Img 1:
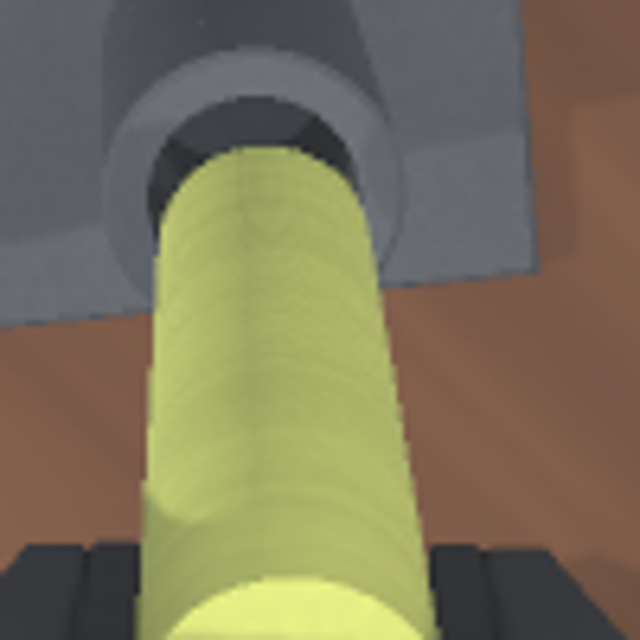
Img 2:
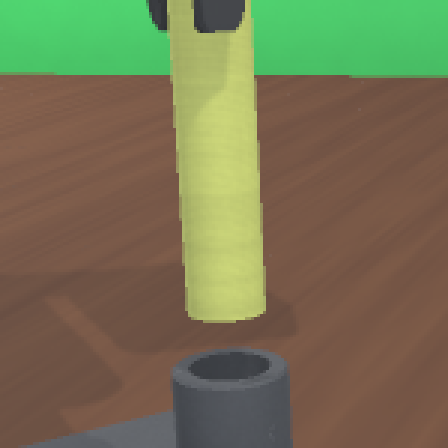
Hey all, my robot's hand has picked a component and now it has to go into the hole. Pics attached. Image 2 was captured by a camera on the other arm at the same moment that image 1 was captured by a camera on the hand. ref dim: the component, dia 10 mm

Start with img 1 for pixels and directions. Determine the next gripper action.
It's lined up and straight, so slide it straight in.
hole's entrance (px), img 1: [254, 198]
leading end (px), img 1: [264, 247]
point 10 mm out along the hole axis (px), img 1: [264, 264]
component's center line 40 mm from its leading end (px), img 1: [284, 604]
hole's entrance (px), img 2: [229, 366]
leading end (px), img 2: [226, 310]
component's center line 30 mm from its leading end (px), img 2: [213, 71]
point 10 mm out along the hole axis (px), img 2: [225, 292]
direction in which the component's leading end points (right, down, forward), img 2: [0.04, 0.96, 0.28]
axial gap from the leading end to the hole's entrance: 7.6 mm
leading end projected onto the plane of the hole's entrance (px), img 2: [230, 366]
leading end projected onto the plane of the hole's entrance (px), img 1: [256, 198]
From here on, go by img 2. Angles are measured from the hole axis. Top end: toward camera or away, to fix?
toward
